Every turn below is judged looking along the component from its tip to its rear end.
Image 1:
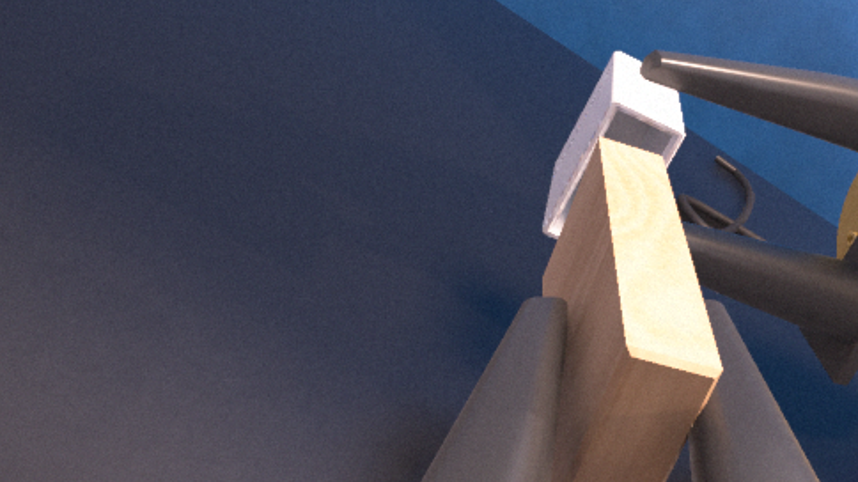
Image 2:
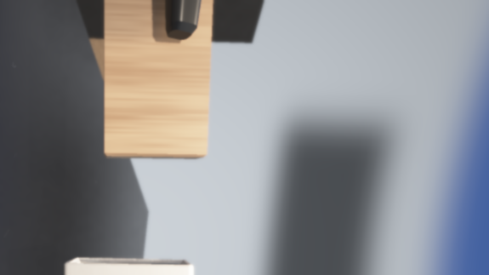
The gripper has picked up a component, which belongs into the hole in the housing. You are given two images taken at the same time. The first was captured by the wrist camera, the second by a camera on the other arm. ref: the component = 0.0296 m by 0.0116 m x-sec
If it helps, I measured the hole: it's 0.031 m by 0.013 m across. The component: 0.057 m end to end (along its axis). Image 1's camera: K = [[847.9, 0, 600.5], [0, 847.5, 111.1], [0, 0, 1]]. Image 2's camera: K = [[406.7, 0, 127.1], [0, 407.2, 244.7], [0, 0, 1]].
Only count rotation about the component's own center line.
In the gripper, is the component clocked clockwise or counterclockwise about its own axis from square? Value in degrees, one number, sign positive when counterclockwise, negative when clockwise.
20.3
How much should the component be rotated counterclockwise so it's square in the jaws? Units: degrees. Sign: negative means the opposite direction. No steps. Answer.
-20.3
